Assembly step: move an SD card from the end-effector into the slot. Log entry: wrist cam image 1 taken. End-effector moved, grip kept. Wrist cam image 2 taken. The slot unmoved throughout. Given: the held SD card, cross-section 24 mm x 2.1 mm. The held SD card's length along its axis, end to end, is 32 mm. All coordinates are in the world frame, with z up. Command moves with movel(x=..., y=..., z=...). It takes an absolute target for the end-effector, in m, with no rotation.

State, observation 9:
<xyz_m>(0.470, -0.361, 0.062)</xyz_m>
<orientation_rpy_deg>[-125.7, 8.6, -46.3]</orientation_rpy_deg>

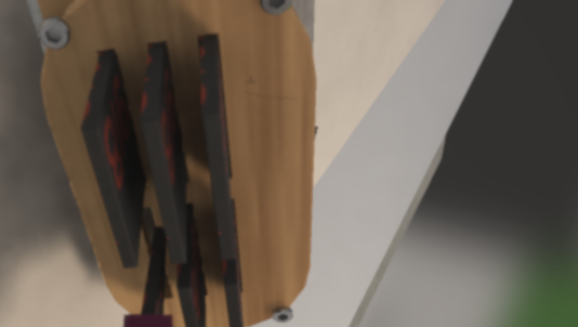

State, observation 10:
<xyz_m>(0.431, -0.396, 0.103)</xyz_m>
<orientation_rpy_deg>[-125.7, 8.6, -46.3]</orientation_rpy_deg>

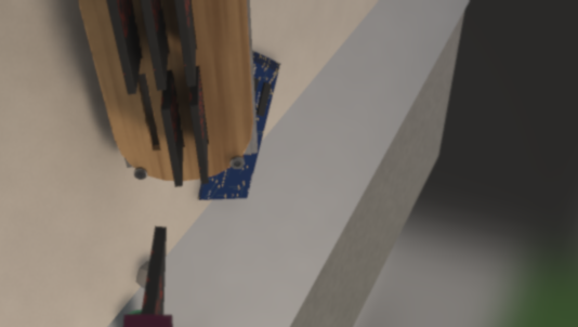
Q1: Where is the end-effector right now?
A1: (0.431, -0.396, 0.103)
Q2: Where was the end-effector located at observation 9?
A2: (0.470, -0.361, 0.062)
